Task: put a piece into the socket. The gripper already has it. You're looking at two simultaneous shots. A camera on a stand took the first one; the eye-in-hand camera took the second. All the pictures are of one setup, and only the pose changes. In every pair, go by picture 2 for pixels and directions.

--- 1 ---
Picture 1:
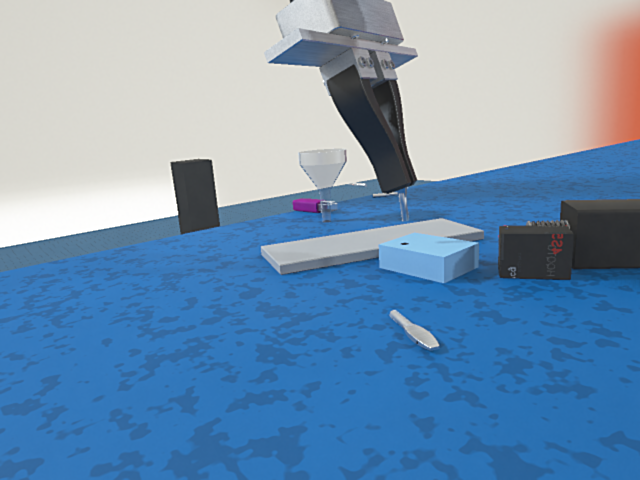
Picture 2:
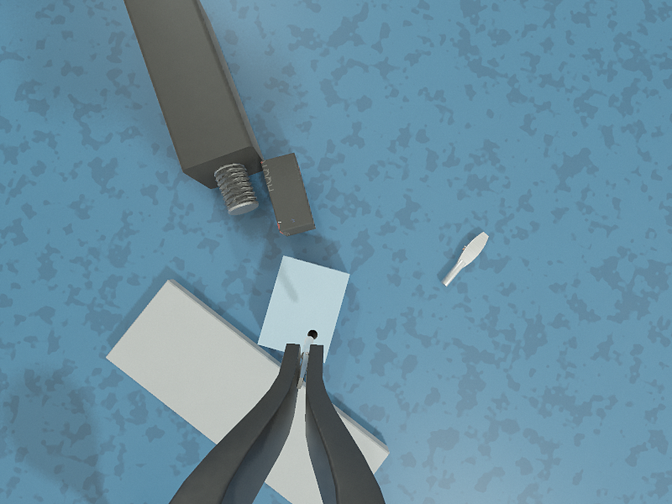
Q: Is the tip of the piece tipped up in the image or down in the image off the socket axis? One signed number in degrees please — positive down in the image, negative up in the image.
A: -7
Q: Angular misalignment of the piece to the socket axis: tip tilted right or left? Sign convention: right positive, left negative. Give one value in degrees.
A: 1
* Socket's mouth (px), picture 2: (312, 334)
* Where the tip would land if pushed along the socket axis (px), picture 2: (311, 332)
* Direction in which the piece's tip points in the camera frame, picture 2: [-0.01, -0.08, 1.00]

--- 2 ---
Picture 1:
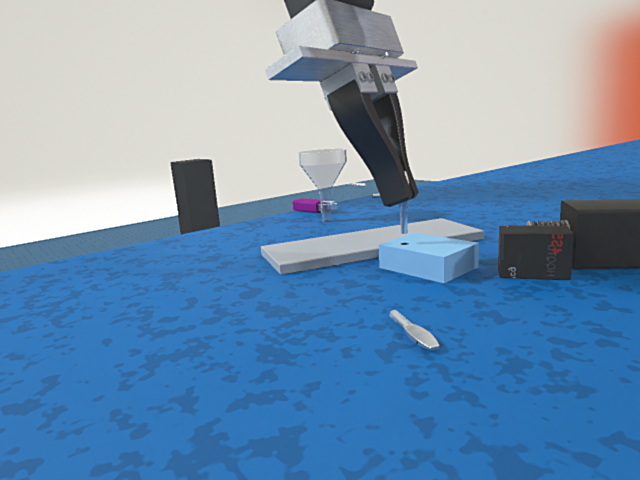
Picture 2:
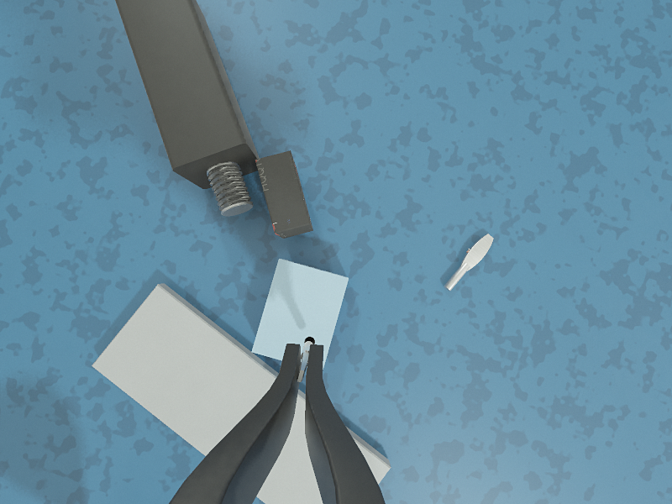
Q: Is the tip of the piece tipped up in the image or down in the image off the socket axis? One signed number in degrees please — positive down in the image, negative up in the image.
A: 0
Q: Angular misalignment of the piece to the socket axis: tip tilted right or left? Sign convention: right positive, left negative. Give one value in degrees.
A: 0
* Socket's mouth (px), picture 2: (309, 341)
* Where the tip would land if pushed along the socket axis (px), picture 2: (309, 341)
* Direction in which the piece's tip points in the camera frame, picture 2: [-0.02, 0.05, 1.00]

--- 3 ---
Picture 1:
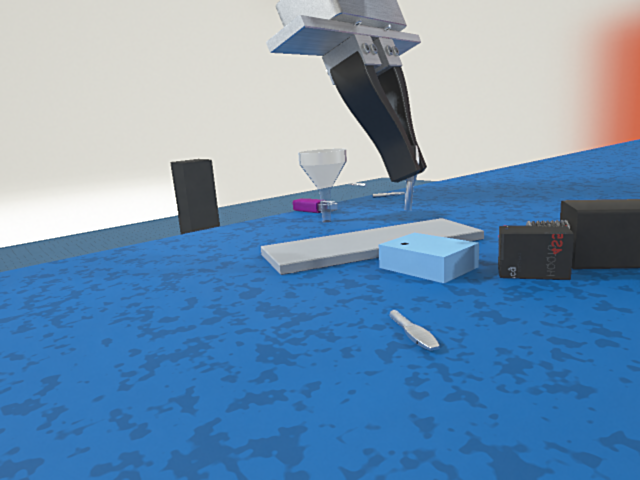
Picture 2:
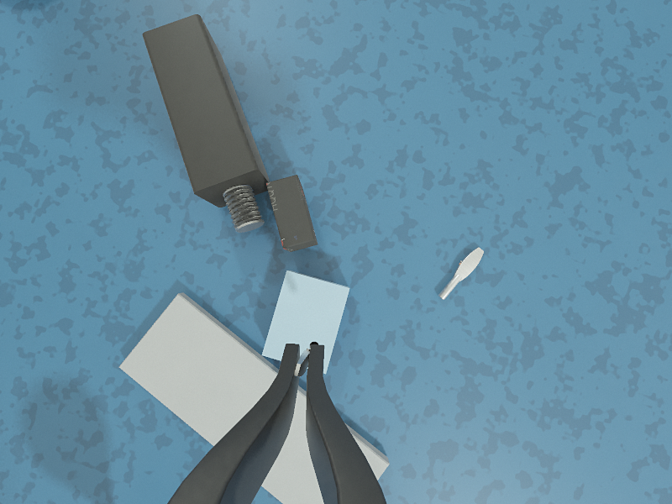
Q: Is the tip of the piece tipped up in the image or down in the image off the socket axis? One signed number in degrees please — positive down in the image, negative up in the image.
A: 5
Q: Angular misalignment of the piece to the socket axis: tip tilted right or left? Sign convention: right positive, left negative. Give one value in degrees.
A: 5
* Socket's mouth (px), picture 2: (314, 346)
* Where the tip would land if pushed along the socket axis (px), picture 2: (317, 339)
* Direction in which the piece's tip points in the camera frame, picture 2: [0.08, 0.16, 0.98]
